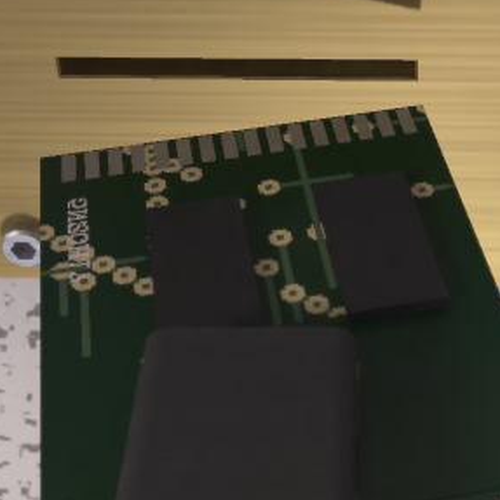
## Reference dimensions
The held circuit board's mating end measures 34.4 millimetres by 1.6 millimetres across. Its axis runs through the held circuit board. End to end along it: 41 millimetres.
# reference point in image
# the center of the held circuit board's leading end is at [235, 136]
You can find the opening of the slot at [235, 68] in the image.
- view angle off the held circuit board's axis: 39°
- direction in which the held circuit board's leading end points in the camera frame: [-0.20, -0.53, 0.82]
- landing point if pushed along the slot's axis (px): [249, 66]
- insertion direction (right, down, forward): [0.05, -0.54, 0.84]

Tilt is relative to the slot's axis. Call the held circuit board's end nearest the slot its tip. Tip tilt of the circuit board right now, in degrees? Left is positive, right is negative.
+14°

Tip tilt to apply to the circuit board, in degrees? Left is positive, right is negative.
-14°
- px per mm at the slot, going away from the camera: 8.4

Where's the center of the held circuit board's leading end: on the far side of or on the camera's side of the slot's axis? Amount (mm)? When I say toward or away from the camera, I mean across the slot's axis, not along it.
0.6 mm to the camera's side
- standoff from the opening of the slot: 11.0 mm
